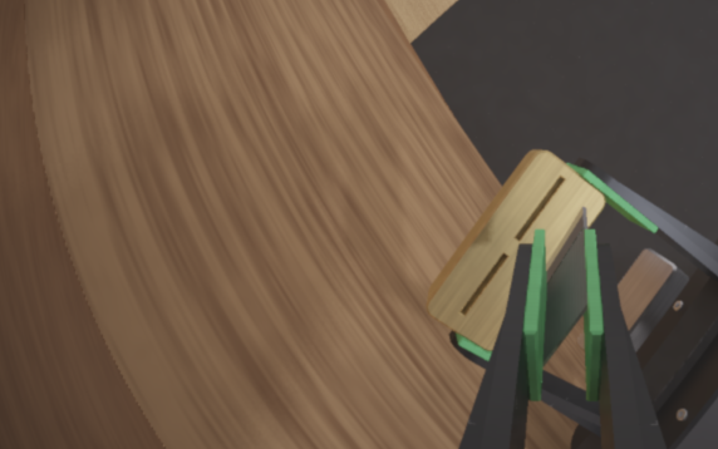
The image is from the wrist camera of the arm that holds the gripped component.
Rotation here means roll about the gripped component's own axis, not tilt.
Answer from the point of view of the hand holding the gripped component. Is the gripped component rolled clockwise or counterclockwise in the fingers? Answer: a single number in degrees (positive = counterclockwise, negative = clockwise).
-28
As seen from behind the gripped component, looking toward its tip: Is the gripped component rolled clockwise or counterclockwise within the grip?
clockwise
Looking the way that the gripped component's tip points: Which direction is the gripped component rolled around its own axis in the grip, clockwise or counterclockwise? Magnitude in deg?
clockwise, 28°
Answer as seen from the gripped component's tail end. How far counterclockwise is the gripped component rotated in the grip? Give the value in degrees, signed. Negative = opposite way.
-28
